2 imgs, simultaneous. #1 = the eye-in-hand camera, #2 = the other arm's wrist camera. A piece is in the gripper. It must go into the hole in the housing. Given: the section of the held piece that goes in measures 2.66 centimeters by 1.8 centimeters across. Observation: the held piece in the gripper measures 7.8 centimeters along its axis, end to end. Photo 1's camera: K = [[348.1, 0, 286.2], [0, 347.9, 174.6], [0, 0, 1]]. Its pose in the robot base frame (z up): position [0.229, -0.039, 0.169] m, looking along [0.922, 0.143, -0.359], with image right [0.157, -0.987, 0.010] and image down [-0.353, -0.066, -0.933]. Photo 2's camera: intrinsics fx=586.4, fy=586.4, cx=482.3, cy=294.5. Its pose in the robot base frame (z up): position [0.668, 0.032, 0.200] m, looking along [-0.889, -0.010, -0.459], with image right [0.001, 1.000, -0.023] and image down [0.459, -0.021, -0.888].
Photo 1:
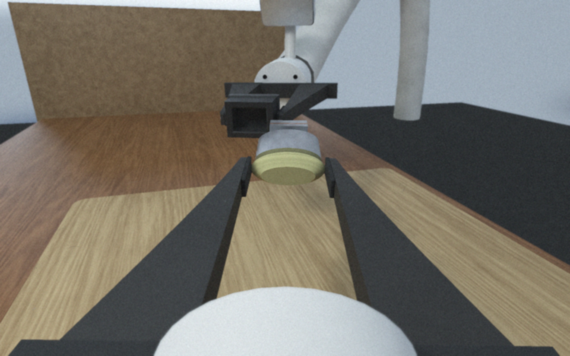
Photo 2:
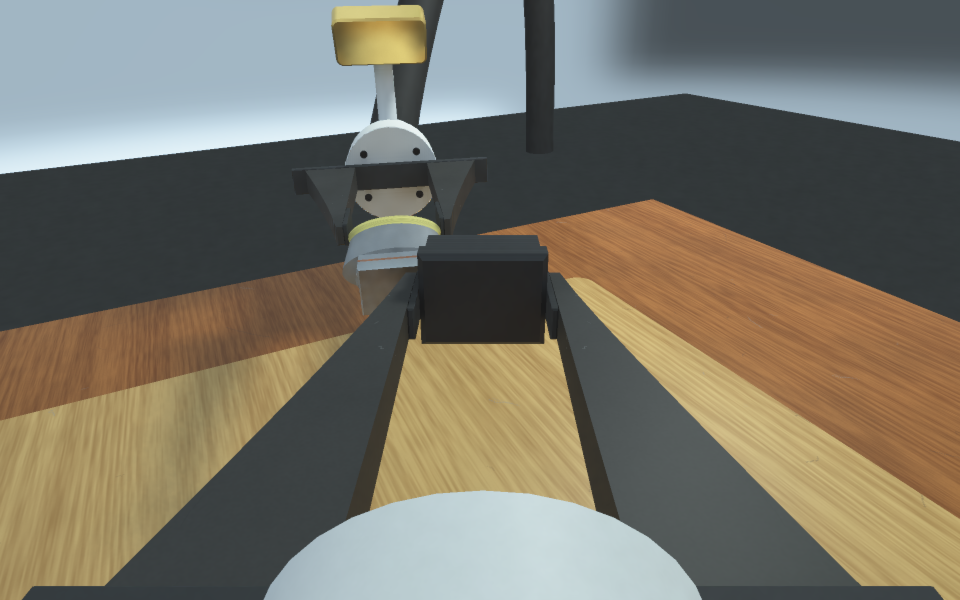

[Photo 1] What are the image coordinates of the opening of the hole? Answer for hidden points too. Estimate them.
(249, 120)
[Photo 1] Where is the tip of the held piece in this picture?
(288, 131)
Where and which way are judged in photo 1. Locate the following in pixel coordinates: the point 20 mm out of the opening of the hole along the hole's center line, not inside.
(241, 127)
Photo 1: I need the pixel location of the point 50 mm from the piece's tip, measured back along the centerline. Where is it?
(288, 156)
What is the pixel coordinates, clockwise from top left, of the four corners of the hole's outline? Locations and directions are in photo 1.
(231, 108), (265, 108), (266, 132), (233, 131)
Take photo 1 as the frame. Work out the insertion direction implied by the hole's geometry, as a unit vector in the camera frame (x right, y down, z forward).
[0.16, -0.40, 0.90]
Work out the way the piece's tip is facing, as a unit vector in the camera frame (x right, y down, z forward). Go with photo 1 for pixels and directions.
[0.01, -0.42, 0.91]
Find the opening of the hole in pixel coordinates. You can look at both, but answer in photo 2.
(482, 273)
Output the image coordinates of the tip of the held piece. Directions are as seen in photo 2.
(397, 290)
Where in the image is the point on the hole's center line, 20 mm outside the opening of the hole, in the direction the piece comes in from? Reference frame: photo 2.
(482, 253)
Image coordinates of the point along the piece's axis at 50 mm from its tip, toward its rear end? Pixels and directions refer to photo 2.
(395, 246)
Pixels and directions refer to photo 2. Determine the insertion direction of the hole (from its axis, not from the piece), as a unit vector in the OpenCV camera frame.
[0.00, 0.41, -0.91]
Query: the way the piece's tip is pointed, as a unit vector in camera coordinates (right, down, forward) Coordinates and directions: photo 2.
[0.15, 0.39, -0.91]
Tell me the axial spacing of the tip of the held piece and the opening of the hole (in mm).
2.2 mm
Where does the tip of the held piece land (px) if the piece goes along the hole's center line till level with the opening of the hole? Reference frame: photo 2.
(396, 292)
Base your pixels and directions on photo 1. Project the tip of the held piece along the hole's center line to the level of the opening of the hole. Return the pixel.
(289, 130)
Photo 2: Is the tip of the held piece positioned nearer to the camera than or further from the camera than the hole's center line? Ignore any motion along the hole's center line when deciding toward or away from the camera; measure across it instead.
further
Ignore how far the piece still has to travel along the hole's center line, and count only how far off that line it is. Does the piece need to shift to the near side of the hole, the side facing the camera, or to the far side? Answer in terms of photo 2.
near
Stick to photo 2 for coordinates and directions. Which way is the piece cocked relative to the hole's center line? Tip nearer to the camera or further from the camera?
nearer
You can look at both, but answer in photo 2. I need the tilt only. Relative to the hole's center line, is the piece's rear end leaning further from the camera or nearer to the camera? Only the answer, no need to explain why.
further
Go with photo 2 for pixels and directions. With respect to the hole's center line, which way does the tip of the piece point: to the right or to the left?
right
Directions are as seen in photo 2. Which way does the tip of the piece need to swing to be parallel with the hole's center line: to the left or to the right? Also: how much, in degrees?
left, 8°
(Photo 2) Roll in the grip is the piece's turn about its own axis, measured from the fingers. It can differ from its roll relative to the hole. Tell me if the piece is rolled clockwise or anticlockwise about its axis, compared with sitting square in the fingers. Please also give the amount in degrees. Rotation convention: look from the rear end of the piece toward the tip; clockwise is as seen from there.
0°
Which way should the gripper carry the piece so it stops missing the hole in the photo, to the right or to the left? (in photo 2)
It should carry it to the right.
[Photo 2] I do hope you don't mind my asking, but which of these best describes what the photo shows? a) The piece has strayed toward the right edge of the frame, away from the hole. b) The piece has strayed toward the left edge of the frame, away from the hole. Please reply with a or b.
b
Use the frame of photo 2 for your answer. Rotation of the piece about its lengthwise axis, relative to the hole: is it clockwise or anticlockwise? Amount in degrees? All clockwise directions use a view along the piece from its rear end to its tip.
clockwise, 2°
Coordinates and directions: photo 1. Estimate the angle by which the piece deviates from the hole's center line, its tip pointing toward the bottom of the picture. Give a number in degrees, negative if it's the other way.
-1
